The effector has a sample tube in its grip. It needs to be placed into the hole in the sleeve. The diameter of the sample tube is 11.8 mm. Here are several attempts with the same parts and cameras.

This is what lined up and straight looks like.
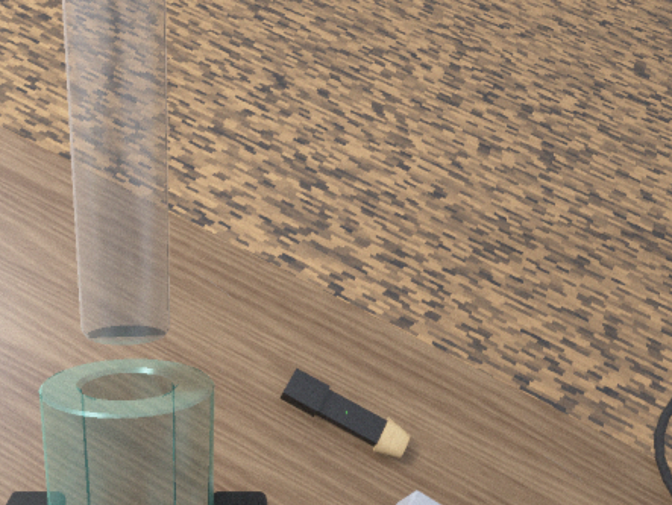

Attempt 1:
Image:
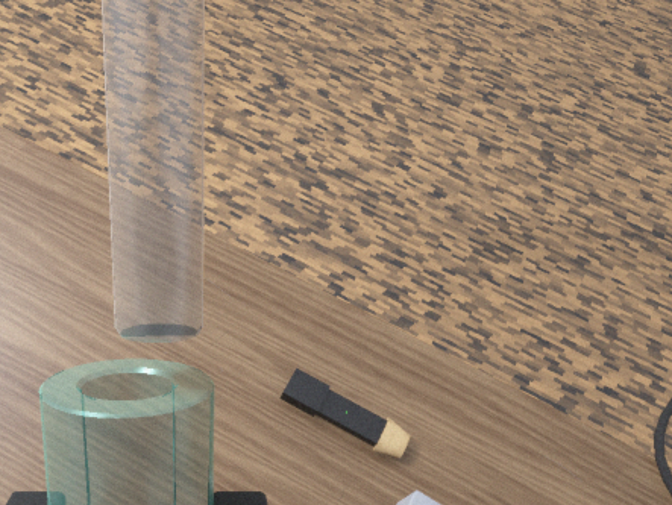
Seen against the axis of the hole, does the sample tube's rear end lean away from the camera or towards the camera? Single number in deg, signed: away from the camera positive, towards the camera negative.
0
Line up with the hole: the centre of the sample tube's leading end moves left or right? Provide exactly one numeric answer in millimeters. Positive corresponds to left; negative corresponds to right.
4
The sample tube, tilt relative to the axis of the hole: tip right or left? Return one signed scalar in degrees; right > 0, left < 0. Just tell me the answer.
0
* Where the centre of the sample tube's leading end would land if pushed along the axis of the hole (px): (160, 382)

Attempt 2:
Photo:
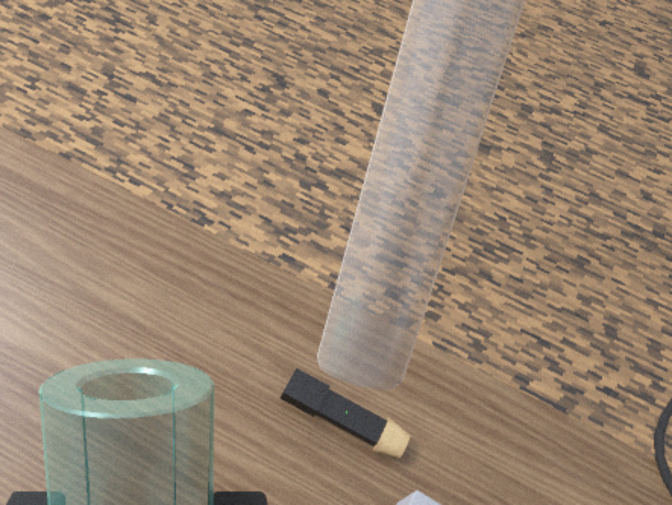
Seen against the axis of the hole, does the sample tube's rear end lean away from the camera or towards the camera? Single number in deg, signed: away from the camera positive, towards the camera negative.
-1
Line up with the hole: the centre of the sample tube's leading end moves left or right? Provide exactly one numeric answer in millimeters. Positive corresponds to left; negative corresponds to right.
31
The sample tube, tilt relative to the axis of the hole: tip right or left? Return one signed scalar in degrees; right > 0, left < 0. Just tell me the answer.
-11
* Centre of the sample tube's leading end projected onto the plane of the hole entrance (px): (356, 382)

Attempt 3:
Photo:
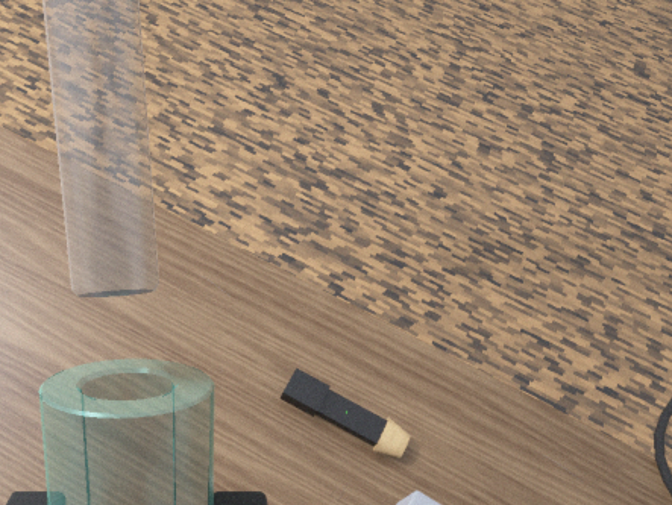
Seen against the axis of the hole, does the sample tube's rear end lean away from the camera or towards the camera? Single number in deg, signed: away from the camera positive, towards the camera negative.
6
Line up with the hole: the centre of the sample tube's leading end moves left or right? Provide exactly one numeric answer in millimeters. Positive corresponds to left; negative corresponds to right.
-1
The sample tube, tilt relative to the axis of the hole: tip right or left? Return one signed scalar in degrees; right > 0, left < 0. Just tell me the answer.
3
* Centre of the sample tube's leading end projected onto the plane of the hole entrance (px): (119, 377)
